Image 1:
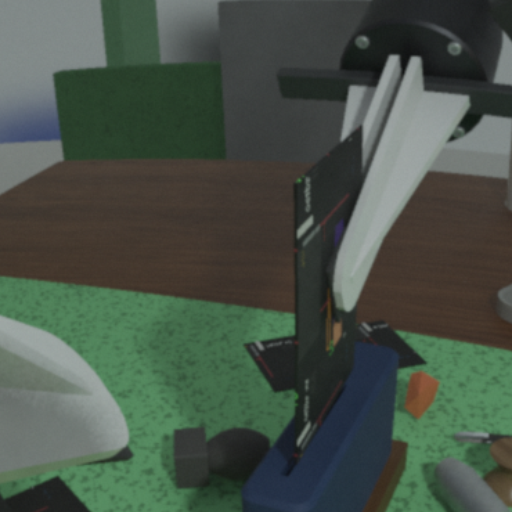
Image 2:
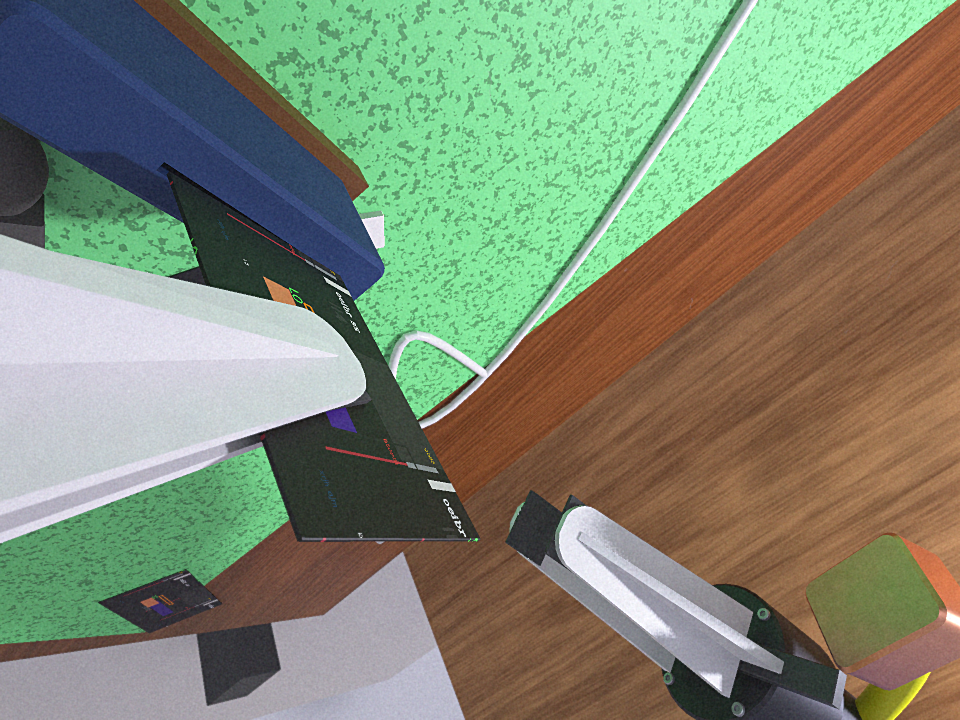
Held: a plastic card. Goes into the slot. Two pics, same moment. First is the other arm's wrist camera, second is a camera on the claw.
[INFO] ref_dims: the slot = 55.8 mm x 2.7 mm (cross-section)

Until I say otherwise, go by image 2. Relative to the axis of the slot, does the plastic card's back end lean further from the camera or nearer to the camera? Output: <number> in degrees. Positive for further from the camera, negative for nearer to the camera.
2
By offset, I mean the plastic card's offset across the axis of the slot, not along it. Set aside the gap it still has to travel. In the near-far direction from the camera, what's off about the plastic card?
It's too near the camera.
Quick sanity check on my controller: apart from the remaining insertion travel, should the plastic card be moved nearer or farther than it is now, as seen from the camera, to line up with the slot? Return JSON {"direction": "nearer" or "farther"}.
{"direction": "farther"}
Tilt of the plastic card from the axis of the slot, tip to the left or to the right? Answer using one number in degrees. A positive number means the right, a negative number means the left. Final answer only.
-4
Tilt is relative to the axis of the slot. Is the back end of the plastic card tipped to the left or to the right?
right
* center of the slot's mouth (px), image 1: (316, 426)
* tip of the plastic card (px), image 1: (326, 412)
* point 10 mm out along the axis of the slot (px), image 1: (317, 399)
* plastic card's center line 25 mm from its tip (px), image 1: (328, 346)
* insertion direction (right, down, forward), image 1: [0.05, 0.82, 0.58]
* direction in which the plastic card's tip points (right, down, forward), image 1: [0.05, 0.77, 0.64]
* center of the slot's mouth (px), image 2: (262, 231)
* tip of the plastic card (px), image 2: (267, 232)
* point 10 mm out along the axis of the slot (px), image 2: (270, 256)
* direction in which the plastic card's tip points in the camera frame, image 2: [-0.47, -0.74, 0.48]
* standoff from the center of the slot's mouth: 5 mm
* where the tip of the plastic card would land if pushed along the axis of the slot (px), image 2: (263, 221)
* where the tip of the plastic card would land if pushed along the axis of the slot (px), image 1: (326, 424)
